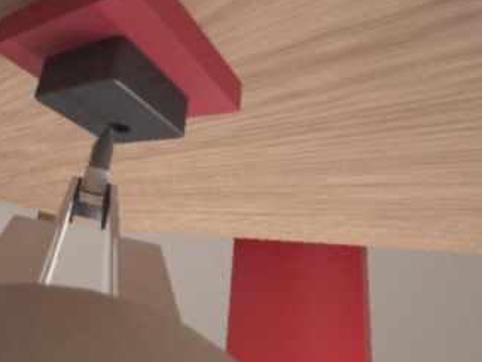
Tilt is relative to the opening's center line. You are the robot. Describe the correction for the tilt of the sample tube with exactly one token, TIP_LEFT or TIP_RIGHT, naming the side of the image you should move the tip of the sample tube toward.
TIP_LEFT

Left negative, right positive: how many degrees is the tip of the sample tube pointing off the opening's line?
2°

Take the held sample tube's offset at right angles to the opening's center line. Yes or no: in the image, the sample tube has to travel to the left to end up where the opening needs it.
No

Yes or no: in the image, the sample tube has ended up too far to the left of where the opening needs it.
Yes

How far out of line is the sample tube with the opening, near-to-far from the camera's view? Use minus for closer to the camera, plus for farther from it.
-6 mm

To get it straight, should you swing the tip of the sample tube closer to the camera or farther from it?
farther

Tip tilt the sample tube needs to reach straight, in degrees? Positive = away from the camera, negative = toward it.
+5°
